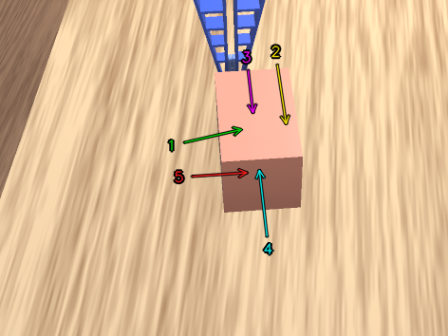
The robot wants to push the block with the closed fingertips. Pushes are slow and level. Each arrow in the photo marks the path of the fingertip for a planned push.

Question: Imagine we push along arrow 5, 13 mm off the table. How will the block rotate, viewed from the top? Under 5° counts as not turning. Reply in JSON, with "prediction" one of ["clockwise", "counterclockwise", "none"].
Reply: {"prediction": "counterclockwise"}
